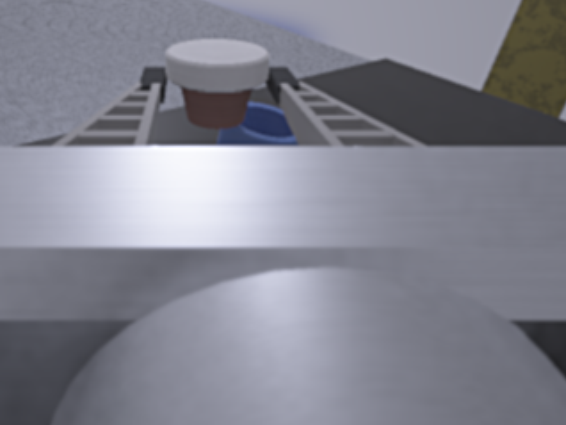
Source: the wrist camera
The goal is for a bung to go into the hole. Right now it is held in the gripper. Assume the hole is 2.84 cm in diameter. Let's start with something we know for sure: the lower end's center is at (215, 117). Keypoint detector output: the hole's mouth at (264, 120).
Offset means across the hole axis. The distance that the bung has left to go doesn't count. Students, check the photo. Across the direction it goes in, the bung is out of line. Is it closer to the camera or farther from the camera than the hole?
Closer
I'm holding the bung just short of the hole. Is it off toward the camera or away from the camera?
It's off toward the camera.
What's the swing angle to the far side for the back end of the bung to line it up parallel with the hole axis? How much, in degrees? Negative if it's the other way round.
0
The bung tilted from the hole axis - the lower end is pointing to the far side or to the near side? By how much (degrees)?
0°
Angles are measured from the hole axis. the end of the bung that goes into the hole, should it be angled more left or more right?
left
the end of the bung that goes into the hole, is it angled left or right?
right
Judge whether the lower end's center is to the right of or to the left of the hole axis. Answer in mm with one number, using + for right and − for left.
-20
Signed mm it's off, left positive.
20 mm
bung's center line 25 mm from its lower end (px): (216, 56)
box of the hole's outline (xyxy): [232, 105, 298, 137]
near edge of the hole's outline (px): (263, 135)
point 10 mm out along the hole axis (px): (270, 99)
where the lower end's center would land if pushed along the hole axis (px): (214, 121)
